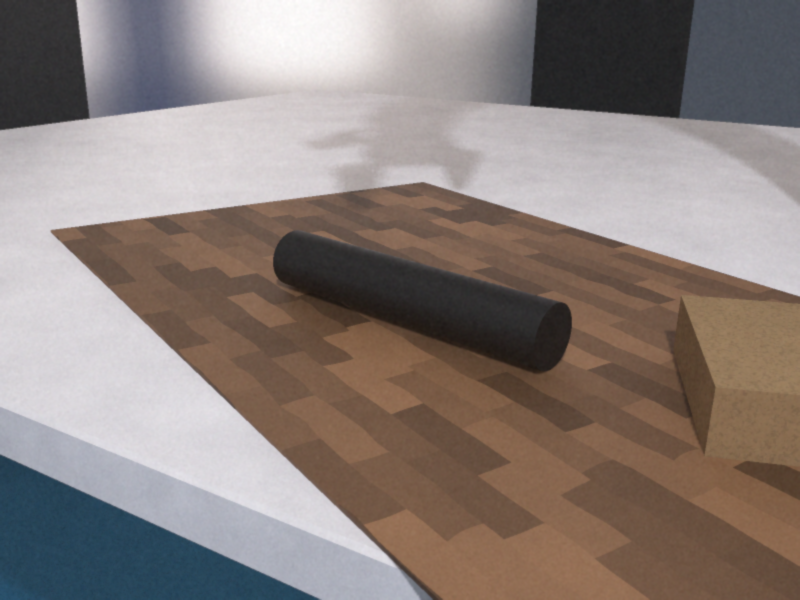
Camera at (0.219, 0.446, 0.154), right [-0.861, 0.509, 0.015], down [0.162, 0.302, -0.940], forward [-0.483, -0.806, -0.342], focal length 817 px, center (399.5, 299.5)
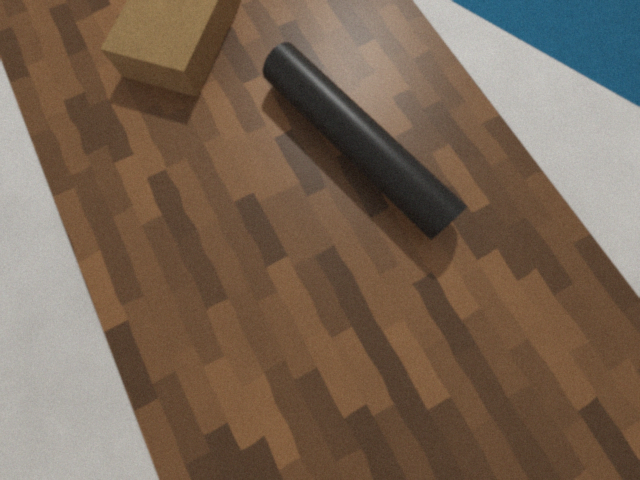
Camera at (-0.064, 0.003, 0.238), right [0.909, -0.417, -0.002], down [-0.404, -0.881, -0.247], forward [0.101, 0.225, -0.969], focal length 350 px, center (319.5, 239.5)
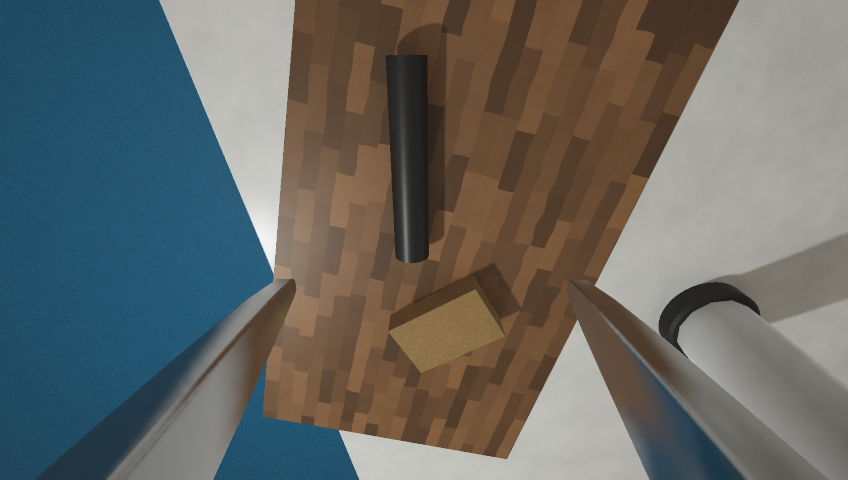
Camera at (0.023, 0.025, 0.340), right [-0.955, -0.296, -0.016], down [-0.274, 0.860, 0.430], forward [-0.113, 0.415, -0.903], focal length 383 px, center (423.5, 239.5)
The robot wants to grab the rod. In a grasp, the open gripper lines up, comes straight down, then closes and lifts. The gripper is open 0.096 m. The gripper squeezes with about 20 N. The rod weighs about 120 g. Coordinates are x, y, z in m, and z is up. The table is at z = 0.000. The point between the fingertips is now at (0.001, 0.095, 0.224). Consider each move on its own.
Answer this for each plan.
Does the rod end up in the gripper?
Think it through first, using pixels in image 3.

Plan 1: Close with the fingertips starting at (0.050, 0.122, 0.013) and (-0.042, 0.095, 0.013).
Open fingertips: (367, 164) and (478, 167)
Their height above the table: 0.013 m
Way in: clear.
The fingers overlap it by 0.019 m from their tips.
Width at the pads: 0.031 m
Once gripped, the pads press on it head-on.
Weight: about 120 g
Center of mass: (409, 166), 0.000 m horizontally from the middle of where it's gripped
The pads can hold that.
Answer: Yes.

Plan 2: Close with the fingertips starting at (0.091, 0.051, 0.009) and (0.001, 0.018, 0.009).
Open fingertips: (338, 63) and (461, 56)
Their height above the table: 0.009 m
Way in: clear.
The fingers overlap it by 0.023 m from their tips.
Width at the pads: 0.031 m
Once gripped, the pads press on it head-on.
Weight: about 120 g
Center of mass: (409, 166), 0.084 m horizontally from the middle of where it's gripped
The pads can hold that.
Answer: Yes.

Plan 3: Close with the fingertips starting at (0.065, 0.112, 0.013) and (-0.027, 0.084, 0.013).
Open fingertips: (352, 149) and (465, 148)
Their height above the table: 0.013 m
Way in: clear.
The fingers overlap it by 0.019 m from their tips.
Width at the pads: 0.031 m
Once gripped, the pads press on it head-on.
Weight: about 120 g
Center of mass: (409, 166), 0.014 m horizontally from the middle of where it's gripped
The pads can hold that.
Answer: Yes.
